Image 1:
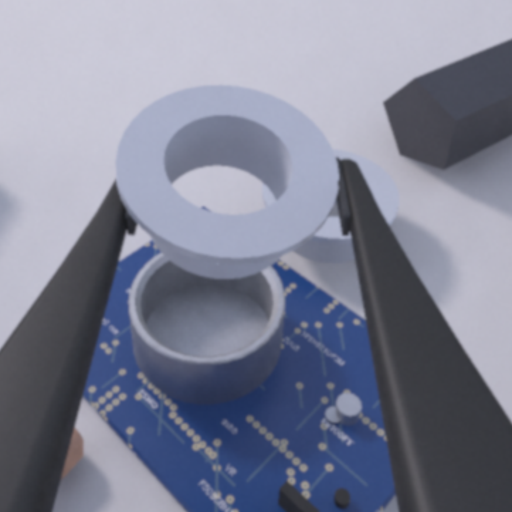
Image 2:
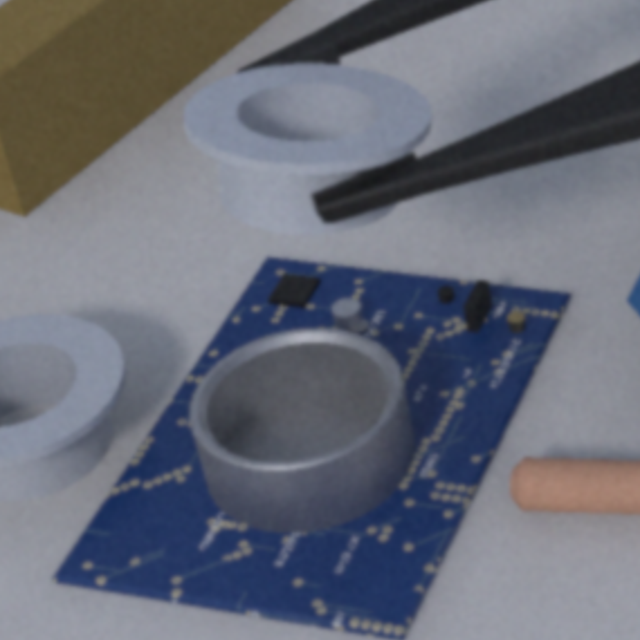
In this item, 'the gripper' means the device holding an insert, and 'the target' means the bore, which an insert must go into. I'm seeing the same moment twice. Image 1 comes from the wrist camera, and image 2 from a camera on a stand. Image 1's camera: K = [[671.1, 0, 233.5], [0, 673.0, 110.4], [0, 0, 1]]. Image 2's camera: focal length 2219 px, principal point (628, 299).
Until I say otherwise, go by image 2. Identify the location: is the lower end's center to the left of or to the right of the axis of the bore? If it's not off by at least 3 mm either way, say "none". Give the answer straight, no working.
right
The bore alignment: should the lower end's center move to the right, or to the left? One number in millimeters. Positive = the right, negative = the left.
-10.3
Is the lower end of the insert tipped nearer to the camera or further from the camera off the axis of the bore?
nearer
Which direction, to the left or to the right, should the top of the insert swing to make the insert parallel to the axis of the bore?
left
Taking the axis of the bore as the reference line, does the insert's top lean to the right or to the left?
right
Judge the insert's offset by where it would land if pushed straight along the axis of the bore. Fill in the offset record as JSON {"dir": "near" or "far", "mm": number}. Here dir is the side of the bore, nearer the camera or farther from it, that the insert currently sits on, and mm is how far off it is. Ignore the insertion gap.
{"dir": "far", "mm": 6.3}
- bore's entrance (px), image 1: (207, 295)
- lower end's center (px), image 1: (221, 211)
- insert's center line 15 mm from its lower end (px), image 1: (228, 164)
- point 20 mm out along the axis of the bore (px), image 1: (206, 238)
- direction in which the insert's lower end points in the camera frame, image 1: [-0.10, 0.70, 0.70]
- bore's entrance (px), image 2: (296, 395)
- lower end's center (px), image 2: (310, 194)
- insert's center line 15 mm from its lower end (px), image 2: (308, 116)
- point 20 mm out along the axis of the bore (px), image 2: (276, 311)
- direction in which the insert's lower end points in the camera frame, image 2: [-0.05, 0.88, 0.48]
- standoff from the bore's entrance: 39.2 mm
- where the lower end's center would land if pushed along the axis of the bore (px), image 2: (346, 362)
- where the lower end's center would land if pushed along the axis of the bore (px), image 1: (220, 333)
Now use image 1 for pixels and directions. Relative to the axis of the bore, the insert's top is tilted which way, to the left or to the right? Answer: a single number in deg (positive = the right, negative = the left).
5
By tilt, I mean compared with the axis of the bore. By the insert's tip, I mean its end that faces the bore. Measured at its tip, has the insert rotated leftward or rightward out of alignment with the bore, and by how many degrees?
Leftward, 5°
